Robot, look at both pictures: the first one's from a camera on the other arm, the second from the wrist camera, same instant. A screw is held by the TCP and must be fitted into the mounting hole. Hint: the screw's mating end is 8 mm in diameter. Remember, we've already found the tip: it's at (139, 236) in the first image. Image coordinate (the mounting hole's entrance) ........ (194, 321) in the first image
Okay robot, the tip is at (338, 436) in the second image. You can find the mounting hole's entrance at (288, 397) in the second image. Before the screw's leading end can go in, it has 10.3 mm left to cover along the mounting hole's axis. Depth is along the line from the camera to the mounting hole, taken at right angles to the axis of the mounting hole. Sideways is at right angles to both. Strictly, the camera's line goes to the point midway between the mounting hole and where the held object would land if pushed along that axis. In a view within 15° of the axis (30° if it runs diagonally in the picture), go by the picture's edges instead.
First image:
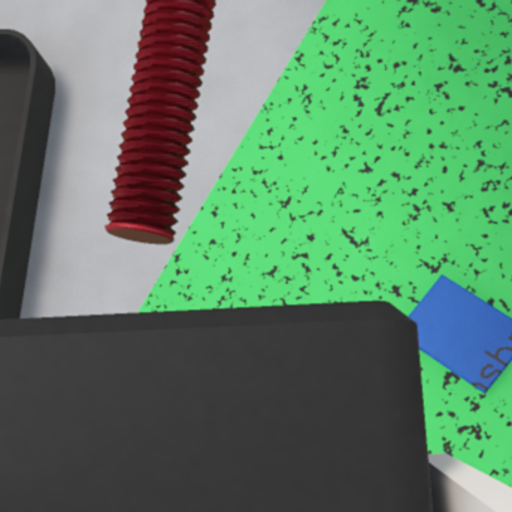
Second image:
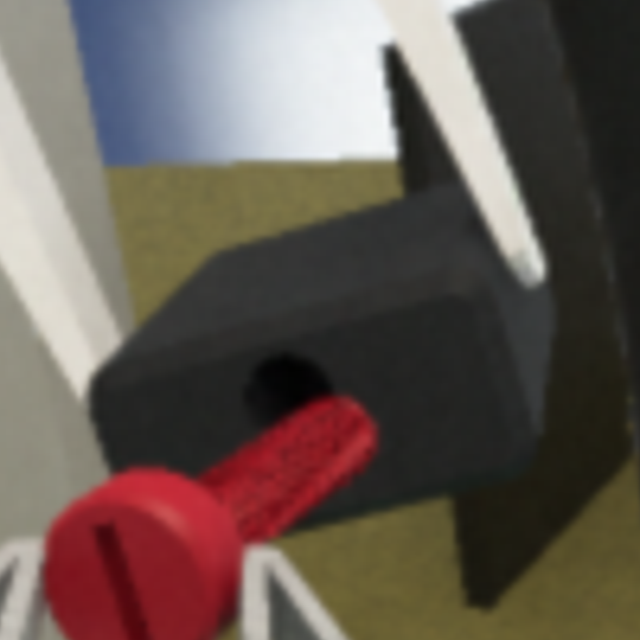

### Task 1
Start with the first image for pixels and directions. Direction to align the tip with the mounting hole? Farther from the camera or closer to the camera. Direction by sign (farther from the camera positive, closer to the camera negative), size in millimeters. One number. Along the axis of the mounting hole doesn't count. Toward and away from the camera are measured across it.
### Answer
-3.3
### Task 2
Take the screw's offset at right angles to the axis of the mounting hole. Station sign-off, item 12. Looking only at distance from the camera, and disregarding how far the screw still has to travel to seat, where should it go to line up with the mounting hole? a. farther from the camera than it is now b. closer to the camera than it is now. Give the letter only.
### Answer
b
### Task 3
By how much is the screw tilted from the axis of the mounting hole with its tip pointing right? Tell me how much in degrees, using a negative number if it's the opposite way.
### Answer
-11
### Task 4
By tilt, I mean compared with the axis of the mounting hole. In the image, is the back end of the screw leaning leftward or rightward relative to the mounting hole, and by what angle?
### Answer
Rightward, 11°
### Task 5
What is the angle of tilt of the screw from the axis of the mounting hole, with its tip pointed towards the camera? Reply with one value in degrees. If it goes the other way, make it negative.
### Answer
-6
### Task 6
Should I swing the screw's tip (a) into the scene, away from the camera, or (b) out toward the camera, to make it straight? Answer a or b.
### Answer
b
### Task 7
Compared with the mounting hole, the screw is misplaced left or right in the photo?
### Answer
Left
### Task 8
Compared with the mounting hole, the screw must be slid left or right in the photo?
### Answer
Right
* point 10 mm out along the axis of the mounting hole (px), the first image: (191, 228)
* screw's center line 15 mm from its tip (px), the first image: (162, 104)
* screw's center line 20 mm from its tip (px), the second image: (256, 494)
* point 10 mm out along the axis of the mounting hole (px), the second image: (271, 425)
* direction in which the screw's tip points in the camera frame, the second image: [0.44, -0.30, 0.84]
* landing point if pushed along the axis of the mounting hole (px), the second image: (352, 407)
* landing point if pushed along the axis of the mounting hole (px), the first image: (141, 329)
